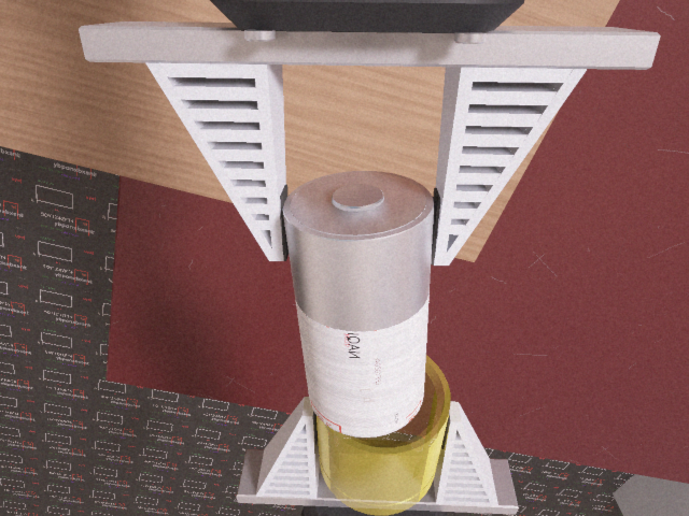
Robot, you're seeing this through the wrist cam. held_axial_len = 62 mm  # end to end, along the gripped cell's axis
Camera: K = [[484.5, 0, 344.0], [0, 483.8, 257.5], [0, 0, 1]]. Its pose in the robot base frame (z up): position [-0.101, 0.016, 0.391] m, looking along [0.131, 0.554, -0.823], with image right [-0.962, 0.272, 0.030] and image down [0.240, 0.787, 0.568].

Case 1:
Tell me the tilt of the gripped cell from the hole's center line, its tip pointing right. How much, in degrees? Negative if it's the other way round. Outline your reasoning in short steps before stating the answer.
Tip at (366, 389)
50 mm back along its center line: (359, 242)
If it were straight, that would be at (371, 254)
The difference has a component of 13.3 px left
At about 4.39 px/mm, that's 13.3 / 4.39 = 3.0 mm
Its tail end leans asin(3.0 / 50) = 3° that way, so its tip points right
=> 3
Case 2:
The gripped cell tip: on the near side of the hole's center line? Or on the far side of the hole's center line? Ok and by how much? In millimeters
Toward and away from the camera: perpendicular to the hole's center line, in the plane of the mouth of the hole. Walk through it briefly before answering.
Tip at (366, 389), hole at (382, 390)
Gap along the axis ≈ 7.0 mm
Pushed straight in, it lands at (365, 403)
Its miss has a component of 14.3 px to the near side
Scale that way ≈ 2.82 px/mm
Offset = 14.3 / 2.82 = 5.1 mm
=> near side, 5.1 mm
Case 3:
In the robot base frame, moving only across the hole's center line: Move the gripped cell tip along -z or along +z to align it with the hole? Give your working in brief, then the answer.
Move right ≈ 4.9 mm, along [-0.95, 0.28, 0.13]
Move to the far side ≈ 5.1 mm, along [-0.14, -0.04, -0.99]
z: 4.9 × 0.13 + 5.1 × -0.99 = -4.4 mm
=> -z
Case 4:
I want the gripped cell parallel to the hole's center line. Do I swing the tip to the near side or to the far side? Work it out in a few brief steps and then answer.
If it were straight, the gripped cell would be seen about 36° from end-on
It's seen about 41° from end-on
Its tail end leans 41 - 36 = 5° to the far side, so its tip points to the near side
=> far side
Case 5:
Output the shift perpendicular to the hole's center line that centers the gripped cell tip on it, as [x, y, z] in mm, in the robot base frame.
[-5.4, 1.1, -4.4]
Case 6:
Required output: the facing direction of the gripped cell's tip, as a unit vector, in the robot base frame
[0.22, 0.98, 0.02]
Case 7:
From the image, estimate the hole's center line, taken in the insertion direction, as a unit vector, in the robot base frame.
[0.27, 0.96, -0.08]
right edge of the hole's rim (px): (437, 394)
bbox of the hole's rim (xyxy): [327, 348, 437, 440]
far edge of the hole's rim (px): (384, 348)
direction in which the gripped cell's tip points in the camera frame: [0.05, 0.83, 0.56]
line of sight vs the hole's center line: 36°
